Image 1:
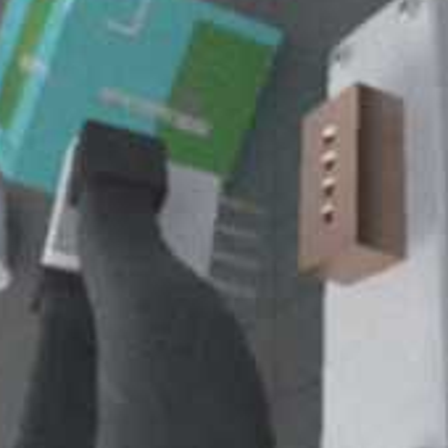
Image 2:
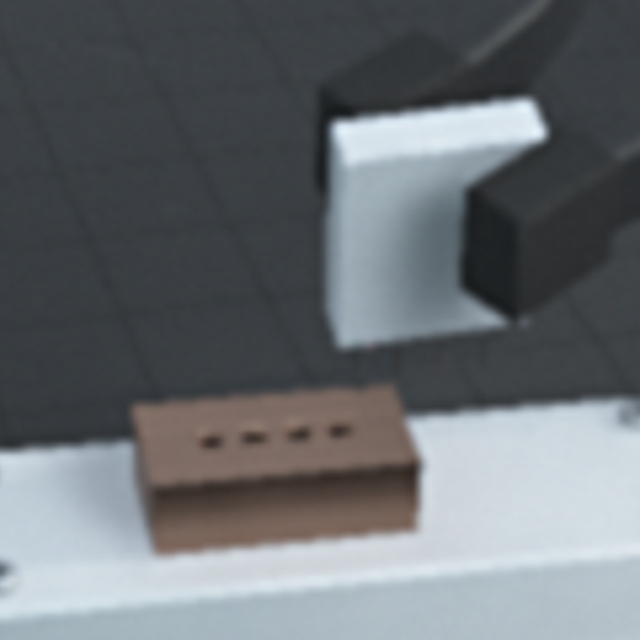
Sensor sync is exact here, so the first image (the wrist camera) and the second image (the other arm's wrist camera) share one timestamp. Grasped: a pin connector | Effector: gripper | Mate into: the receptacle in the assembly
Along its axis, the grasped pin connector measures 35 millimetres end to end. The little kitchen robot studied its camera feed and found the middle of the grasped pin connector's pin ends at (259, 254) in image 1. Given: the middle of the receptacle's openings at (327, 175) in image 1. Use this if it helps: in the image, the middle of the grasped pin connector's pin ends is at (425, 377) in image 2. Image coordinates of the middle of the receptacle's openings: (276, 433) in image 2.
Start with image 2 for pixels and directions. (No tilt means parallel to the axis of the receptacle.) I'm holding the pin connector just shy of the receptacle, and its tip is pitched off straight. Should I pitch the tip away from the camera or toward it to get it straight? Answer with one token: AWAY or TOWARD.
TOWARD
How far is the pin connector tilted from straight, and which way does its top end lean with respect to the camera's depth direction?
11 degrees, top end toward the camera
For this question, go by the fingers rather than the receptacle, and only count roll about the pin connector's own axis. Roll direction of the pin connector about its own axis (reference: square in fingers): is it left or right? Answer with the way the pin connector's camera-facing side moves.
Left
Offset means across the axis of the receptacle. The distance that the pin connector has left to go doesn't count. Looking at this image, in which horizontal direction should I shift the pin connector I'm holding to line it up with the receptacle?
To the left.
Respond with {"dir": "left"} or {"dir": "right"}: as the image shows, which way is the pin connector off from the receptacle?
{"dir": "right"}
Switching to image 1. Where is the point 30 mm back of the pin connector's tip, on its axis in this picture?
(89, 207)
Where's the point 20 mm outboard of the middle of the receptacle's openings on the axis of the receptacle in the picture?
(228, 141)
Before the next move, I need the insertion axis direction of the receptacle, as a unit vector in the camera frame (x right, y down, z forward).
[0.91, 0.30, 0.29]
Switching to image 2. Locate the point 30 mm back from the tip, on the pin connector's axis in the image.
(436, 168)
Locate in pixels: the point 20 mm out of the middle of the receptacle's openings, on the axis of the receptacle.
(279, 284)
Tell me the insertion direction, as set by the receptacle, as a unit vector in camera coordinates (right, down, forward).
[-0.06, 0.77, 0.64]
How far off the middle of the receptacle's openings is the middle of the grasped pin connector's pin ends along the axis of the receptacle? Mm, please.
9.7 mm
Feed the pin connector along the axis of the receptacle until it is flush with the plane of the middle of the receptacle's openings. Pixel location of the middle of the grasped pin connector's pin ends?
(420, 448)
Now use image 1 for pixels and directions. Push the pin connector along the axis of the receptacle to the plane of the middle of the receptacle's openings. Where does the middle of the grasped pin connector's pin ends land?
(307, 269)
